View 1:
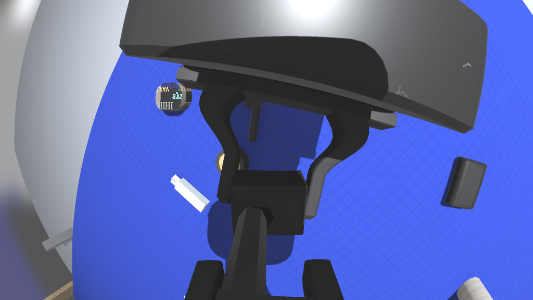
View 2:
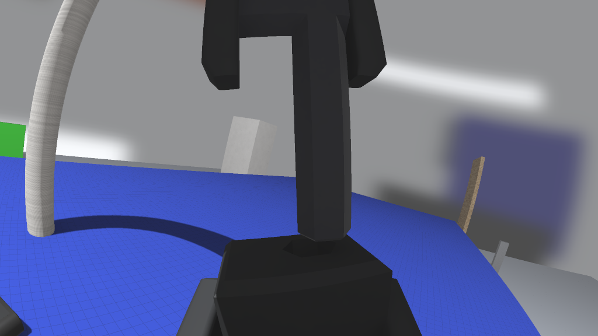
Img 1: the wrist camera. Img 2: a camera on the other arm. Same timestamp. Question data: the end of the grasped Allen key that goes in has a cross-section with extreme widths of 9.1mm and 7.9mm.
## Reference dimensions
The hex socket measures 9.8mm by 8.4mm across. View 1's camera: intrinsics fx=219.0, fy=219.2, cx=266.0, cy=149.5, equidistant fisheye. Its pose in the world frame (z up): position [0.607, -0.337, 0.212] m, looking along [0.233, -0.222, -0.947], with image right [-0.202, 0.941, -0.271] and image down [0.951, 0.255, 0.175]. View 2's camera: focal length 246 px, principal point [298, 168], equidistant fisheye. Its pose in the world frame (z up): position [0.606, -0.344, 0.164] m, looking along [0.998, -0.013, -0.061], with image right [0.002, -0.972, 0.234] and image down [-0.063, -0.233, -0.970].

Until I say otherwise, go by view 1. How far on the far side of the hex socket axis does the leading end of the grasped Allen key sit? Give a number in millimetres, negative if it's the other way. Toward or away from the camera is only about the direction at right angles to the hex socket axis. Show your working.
View 1: leading end at [252, 217], hex socket at [260, 217]
View 2: leading end at [324, 233], hex socket at [309, 246]
Let g be the gap along the axis, d the offset away from view 1's camera, and s the offset to the right in view 1
s ≈ -2.4 mm
In view 1 it looks 0.1 mm out along the axis: 0.52 g + 0.85 d + 0.03 s = 0.1
In view 2 it looks 2.1 mm out along the axis: 0.93 g + 0.37 d - 0.06 s = 2.1
Solving: g = 2.7 mm, d = -1.4 mm
Answer: -1.4
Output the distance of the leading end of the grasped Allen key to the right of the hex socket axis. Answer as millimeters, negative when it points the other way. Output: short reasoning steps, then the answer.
Leading end at [252, 217], hex socket at [260, 217]
Gap along the axis ≈ 2.7 mm
Pushed straight in, it lands at [253, 213]
Its miss has a component of 7.1 px left
Scale that way ≈ 2.97 px/mm
Offset = 7.1 / 2.97 = 2.4 mm
Answer: -2.4
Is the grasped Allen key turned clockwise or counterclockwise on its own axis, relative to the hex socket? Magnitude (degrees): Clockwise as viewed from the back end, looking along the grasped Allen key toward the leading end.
7° clockwise
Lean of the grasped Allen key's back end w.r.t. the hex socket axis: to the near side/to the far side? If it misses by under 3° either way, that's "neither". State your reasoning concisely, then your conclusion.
If it were straight, the grasped Allen key would be seen about 32° from end-on
It's seen about 30° from end-on
Its back end leans 32 - 30 = 2° to the near side, so its leading end points to the far side
Answer: neither
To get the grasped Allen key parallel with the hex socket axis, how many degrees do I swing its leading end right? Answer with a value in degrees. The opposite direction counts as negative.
-1
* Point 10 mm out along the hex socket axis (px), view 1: [259, 234]
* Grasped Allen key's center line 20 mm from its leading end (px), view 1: [247, 256]
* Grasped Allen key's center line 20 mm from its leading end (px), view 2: [322, 111]
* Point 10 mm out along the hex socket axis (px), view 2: [307, 190]
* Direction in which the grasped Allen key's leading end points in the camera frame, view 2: [0.03, 1.00, 0.09]
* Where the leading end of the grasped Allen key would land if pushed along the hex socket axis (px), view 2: [325, 247]
